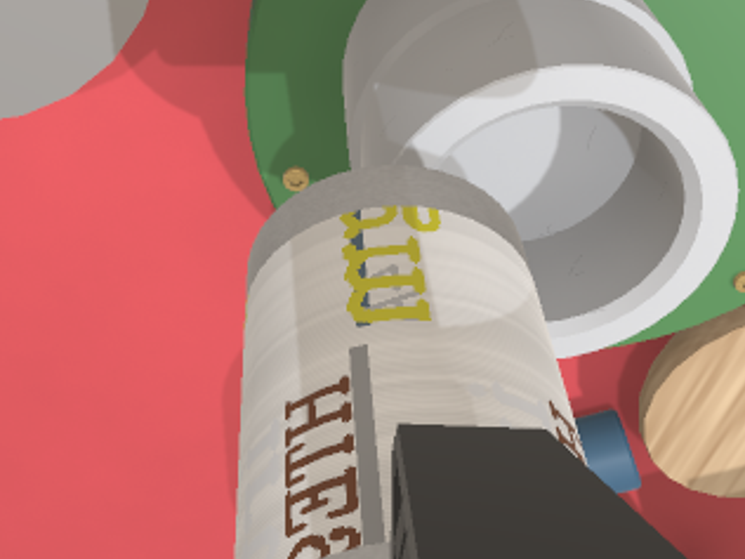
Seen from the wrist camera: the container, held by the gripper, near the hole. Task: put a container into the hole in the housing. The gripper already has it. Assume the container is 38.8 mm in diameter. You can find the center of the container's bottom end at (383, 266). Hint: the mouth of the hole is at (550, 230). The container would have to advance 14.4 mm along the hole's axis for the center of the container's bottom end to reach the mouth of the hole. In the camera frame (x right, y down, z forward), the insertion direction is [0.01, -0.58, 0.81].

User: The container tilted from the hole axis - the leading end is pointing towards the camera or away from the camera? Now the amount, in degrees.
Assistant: 4° towards
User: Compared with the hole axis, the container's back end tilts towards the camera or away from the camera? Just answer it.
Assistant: away
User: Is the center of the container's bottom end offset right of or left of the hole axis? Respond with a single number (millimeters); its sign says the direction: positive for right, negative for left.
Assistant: -25.1
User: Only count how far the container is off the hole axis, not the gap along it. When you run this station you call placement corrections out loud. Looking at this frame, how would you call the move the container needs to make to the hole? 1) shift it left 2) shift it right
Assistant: 2
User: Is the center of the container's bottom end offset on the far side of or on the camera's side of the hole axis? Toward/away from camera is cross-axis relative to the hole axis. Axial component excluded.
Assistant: camera's side
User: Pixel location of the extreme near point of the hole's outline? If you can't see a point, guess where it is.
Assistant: (529, 118)
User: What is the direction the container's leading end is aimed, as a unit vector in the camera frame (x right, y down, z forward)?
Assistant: [0.00, -0.64, 0.77]
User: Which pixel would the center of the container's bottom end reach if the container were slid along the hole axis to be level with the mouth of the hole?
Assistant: (376, 209)
